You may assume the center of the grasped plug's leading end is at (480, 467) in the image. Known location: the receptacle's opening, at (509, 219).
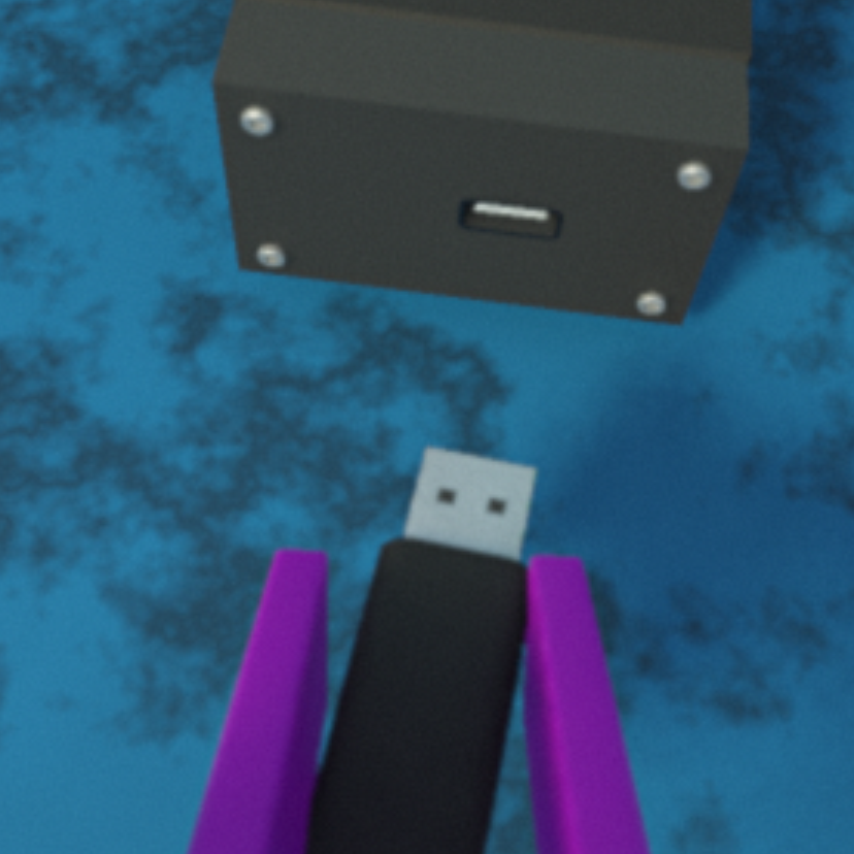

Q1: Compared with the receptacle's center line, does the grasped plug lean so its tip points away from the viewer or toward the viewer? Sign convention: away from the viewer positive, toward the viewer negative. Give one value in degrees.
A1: 6
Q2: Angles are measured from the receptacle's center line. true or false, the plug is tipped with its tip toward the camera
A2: false
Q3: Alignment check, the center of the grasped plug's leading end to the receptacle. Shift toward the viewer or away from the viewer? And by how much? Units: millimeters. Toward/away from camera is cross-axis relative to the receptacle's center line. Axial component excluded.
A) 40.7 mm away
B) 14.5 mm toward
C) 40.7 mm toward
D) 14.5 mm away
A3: D
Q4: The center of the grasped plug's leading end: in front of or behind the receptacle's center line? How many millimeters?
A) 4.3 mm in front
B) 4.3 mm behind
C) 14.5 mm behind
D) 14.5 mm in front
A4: D
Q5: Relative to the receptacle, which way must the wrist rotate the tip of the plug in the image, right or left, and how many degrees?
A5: Left, 6 degrees
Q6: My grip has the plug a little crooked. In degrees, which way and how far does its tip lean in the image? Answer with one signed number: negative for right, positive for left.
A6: -6°
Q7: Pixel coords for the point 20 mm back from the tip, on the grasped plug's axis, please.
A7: (441, 635)
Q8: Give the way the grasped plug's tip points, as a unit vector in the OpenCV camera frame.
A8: [0.20, -0.77, 0.61]
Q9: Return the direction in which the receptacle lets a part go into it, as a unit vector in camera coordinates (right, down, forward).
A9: [0.11, -0.84, 0.53]
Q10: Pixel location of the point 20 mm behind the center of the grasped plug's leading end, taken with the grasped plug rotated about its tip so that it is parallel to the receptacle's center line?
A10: (460, 646)
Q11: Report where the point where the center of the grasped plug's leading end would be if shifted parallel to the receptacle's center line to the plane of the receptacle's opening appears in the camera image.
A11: (517, 148)
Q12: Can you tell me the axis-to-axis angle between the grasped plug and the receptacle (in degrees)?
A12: 8
